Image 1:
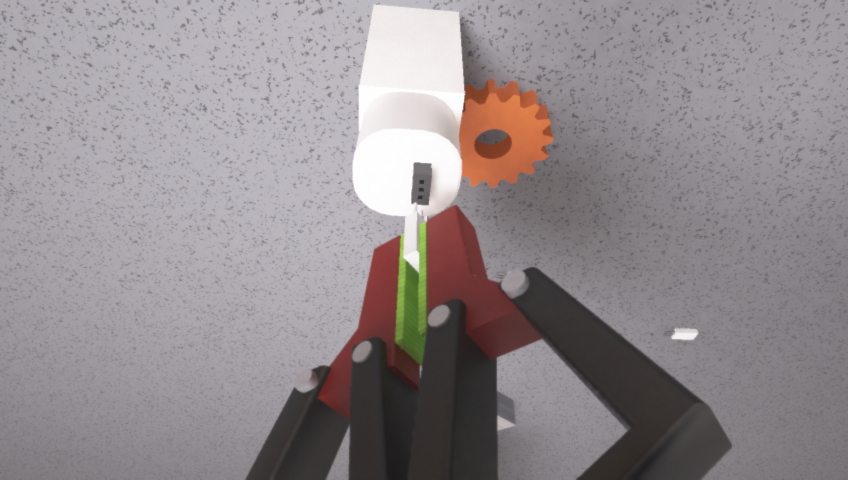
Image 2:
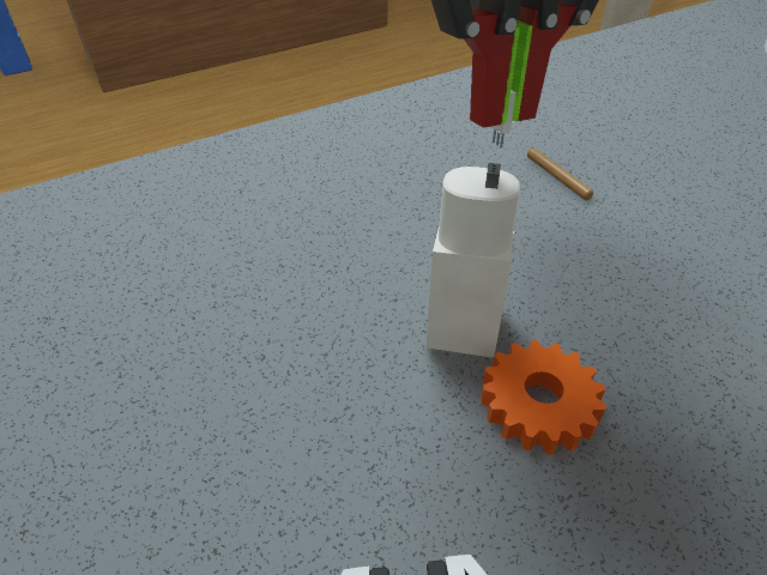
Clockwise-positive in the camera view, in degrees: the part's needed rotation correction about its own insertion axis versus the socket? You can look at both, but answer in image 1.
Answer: 39°
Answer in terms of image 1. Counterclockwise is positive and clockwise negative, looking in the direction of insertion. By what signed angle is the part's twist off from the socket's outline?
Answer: +39°
